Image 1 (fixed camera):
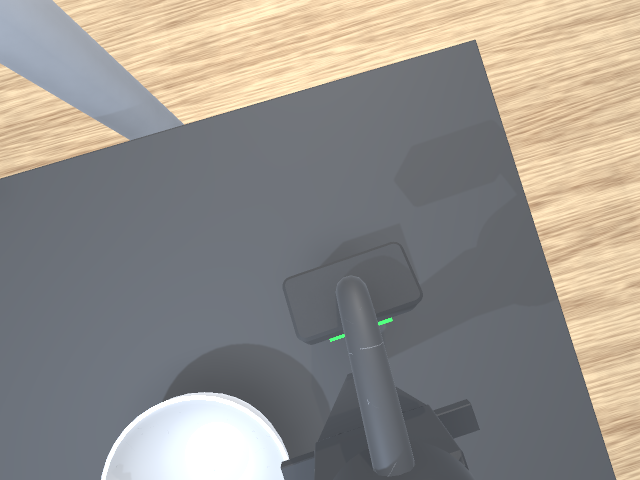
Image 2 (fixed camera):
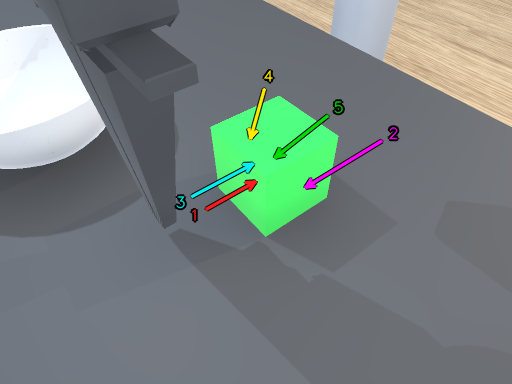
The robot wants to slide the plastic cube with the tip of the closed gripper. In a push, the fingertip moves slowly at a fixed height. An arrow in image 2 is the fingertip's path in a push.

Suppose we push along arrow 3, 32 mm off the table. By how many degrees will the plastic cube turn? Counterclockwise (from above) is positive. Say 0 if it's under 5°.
0
